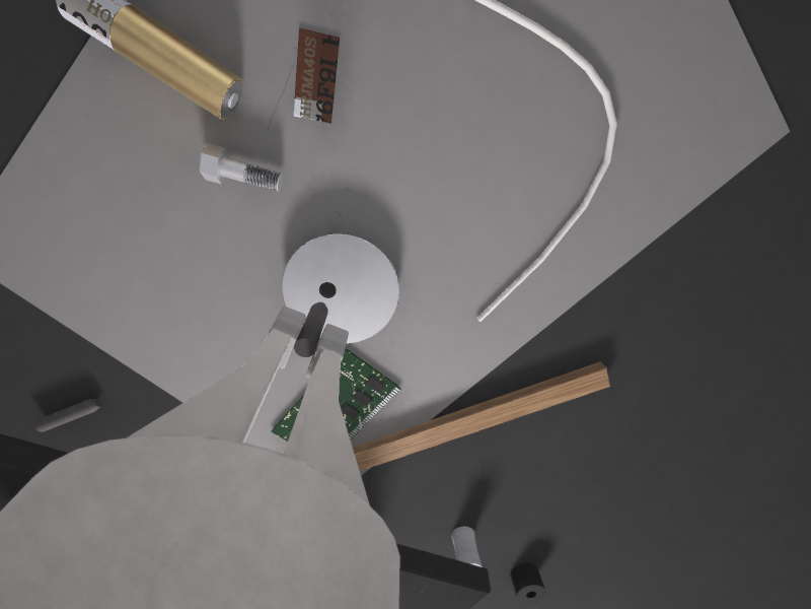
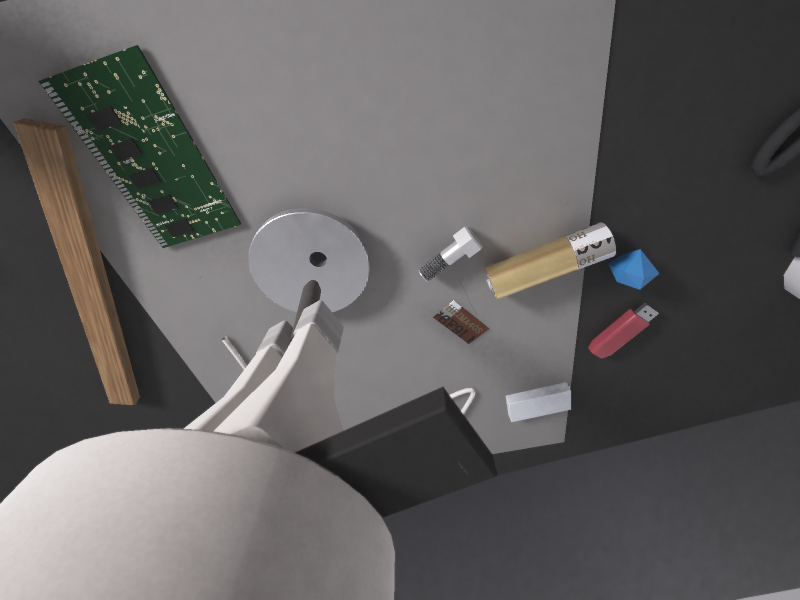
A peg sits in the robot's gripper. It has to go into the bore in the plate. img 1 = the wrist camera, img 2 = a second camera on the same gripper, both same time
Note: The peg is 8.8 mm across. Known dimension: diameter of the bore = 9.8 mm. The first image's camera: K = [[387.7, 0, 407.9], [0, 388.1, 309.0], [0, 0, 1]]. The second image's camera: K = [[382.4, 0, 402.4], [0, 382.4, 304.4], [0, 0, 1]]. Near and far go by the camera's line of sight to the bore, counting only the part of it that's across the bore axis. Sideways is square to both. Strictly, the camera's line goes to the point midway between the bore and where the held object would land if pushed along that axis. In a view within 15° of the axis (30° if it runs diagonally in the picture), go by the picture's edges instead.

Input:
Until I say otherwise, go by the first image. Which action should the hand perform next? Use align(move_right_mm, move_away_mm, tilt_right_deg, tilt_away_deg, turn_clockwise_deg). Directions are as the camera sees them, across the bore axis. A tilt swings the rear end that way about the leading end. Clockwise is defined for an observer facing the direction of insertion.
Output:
align(0.2, 0.2, 0, 0, 0)
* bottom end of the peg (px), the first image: (320, 306)
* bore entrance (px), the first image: (327, 290)
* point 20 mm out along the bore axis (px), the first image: (322, 303)
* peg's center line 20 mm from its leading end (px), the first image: (314, 323)
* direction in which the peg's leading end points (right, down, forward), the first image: [-0.06, -0.39, 0.92]
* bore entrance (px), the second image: (318, 259)
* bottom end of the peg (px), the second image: (313, 284)
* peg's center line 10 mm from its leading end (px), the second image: (310, 295)
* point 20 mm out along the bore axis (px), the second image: (313, 278)
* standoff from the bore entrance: 25.3 mm
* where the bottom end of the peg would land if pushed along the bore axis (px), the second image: (318, 259)
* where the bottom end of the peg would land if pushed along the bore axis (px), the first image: (327, 289)
